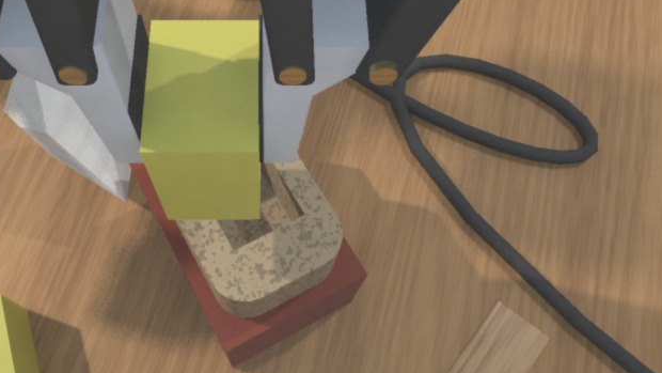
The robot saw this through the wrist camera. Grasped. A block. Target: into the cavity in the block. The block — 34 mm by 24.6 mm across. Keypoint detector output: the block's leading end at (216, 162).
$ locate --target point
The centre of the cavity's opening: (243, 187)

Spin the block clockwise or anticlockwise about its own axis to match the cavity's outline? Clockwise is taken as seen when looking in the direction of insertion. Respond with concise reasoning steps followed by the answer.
Across its lower end, its midline runs from (171, 162) to (260, 162)
Matched to the cavity, that would run from (176, 181) to (254, 143)
So it's rolled about 29° clockwise
So: anticlockwise

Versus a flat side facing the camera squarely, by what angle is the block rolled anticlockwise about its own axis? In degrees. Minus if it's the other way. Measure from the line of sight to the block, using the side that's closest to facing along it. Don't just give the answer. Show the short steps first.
Across its lower end, its midline runs from (171, 162) to (260, 162)
Square to the camera, that would run from (172, 169) to (259, 155)
So it's rolled about 10° clockwise
So: -10

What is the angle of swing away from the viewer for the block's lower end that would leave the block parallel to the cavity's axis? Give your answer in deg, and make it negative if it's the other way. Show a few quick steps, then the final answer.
Lower end at (216, 162)
30 mm back along its center line: (205, 101)
If it were straight, that would be at (205, 101)
The difference has a component of 0.0 px toward the viewer
At about 3.73 px/mm, that's 0.0 / 3.73 = 0.0 mm
Its top leans asin(0.0 / 30) = 0° that way
So: 0

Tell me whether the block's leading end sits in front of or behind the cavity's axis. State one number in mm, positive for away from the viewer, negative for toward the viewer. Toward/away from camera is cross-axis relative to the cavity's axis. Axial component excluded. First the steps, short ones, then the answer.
Lower end at (216, 162), cavity at (243, 187)
Gap along the axis ≈ 23.6 mm
Pushed straight in, it lands at (222, 197)
Its miss has a component of 6.8 px toward the viewer
Scale that way ≈ 2.86 px/mm
Offset = 6.8 / 2.86 = 2.4 mm
So: -2.4
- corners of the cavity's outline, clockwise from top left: (184, 162), (252, 129), (305, 214), (233, 251)
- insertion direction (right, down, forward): [0.00, 0.36, 0.93]
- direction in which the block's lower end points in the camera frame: [0.00, 0.36, 0.93]
